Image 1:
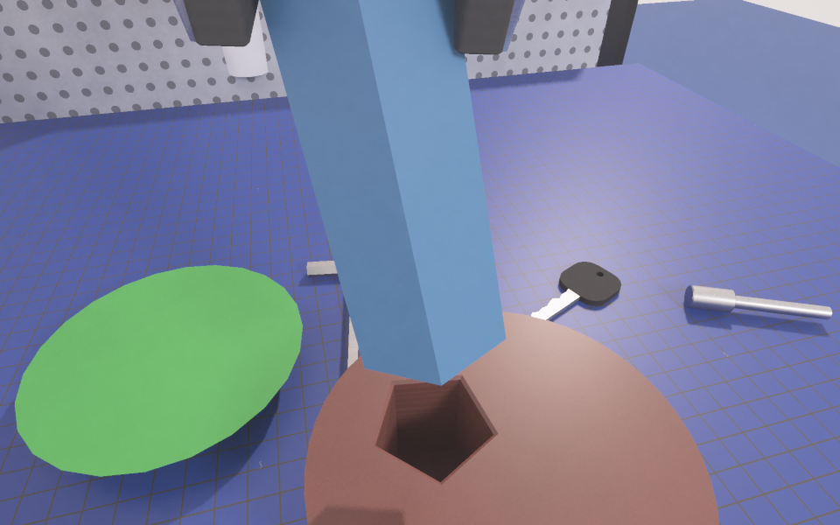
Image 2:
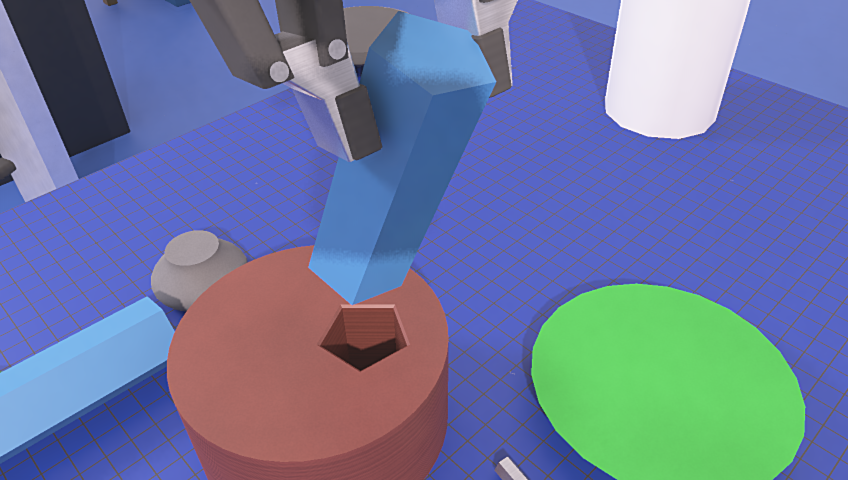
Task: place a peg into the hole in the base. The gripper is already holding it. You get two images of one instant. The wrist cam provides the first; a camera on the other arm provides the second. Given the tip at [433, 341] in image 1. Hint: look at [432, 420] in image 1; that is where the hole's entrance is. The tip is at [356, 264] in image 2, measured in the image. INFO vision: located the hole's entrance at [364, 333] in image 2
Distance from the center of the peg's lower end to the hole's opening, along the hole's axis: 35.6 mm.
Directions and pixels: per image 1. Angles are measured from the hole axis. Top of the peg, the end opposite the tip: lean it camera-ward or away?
Camera-ward
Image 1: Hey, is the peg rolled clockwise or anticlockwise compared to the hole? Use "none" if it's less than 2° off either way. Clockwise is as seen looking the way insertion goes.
none
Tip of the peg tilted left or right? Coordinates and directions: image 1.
Right
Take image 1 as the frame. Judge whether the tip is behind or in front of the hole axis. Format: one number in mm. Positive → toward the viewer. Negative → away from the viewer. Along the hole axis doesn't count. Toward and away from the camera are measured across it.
1.1
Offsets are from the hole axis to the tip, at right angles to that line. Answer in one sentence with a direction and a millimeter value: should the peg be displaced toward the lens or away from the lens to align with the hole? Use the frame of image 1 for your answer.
It should be displaced 1.1 mm away from the lens.
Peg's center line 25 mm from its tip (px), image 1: [412, 246]
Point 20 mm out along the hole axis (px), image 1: [433, 378]
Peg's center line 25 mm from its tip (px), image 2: [373, 220]
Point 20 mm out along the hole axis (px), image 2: [360, 297]
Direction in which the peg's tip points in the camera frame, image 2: [-0.29, 0.61, 0.74]
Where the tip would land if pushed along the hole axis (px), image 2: [364, 330]
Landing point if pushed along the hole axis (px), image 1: [431, 424]
